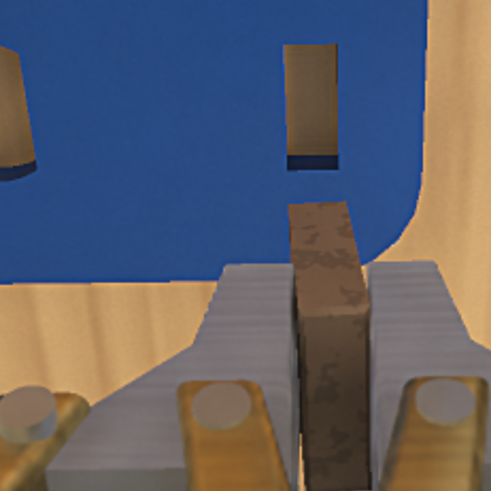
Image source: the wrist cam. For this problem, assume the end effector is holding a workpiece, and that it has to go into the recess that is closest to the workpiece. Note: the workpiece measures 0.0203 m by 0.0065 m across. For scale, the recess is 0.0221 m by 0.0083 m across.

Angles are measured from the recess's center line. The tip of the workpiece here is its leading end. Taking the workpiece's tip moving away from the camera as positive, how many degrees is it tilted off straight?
9°
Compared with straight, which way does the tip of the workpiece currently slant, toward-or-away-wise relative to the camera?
Away from the camera
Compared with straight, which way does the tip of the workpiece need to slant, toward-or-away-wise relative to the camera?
Toward the camera
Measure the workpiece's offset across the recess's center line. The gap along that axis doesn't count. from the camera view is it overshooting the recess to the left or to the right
to the right
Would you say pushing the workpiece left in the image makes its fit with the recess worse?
No
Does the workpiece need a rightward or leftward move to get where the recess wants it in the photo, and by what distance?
Leftward, 1.1 mm
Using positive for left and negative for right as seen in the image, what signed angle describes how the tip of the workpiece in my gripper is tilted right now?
4°
